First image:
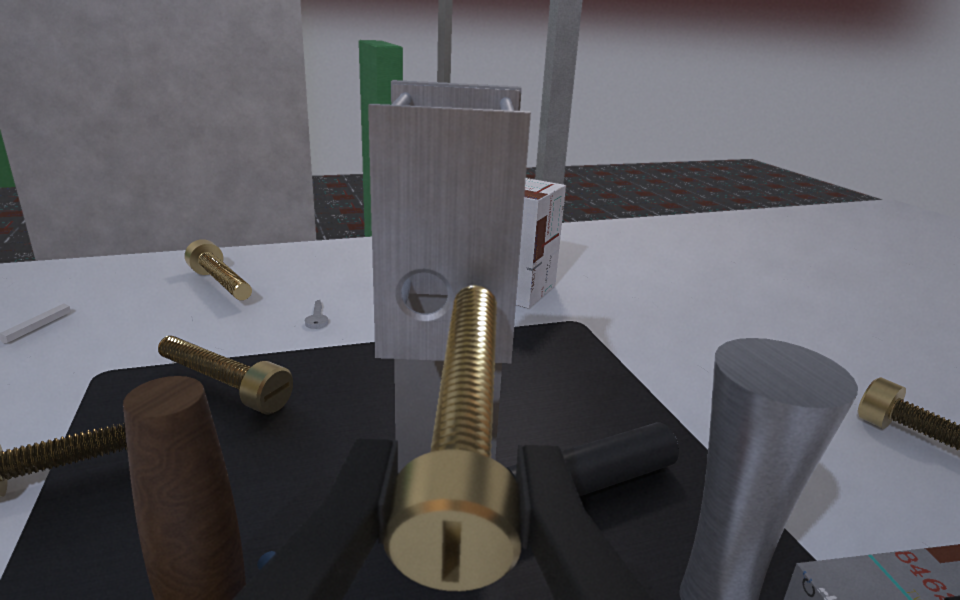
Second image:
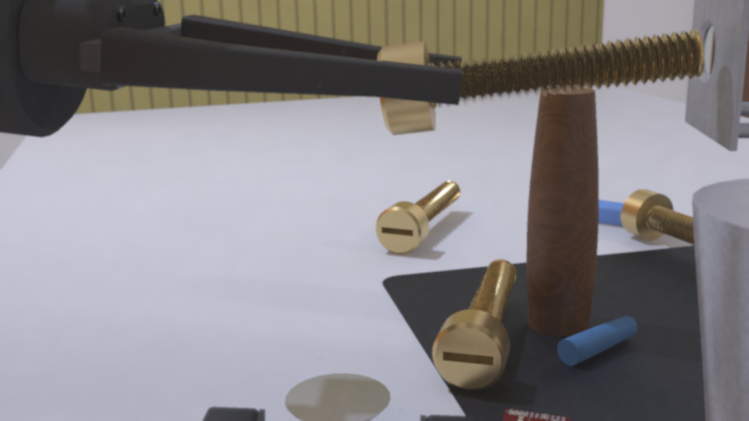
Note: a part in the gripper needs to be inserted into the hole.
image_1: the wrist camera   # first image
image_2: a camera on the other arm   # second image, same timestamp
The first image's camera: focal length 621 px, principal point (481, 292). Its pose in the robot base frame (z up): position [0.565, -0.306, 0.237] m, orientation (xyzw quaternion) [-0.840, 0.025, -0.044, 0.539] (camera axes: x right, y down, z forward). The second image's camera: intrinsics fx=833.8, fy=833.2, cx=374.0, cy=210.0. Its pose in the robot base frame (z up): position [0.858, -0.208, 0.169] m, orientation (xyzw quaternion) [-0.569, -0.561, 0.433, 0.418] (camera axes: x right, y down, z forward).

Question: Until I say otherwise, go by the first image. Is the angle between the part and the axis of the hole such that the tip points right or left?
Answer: Right

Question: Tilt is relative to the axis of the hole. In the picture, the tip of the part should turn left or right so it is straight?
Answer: left

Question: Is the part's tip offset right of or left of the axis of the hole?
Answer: Right

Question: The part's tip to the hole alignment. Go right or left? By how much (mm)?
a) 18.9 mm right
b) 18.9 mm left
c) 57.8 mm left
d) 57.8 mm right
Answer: b

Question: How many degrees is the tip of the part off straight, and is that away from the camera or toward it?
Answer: 7°, toward the camera

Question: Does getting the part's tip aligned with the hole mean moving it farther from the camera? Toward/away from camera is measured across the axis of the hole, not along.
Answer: Yes

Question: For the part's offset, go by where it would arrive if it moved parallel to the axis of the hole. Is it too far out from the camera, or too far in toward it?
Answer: Too far in toward the camera, 2.5 mm.

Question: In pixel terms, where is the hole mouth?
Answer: (424, 295)

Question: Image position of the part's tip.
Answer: (475, 303)

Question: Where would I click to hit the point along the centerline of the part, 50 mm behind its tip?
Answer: (466, 393)

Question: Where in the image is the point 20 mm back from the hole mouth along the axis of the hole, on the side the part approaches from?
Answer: (419, 319)

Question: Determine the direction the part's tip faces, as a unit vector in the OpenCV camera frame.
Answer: [0.04, -0.51, 0.86]

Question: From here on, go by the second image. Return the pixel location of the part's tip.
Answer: (699, 53)

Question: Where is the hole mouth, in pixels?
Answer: (705, 51)

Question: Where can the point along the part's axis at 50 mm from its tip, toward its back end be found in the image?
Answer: (542, 72)

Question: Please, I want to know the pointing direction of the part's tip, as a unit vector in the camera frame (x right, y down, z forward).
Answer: [0.98, -0.10, -0.16]

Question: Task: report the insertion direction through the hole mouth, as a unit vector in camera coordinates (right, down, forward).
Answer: [1.00, 0.00, -0.09]

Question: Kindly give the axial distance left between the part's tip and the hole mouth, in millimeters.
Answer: 7.5 mm

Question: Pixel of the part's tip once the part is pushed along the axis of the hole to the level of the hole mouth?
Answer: (723, 53)

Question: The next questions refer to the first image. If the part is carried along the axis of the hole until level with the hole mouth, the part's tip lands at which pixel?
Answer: (475, 294)
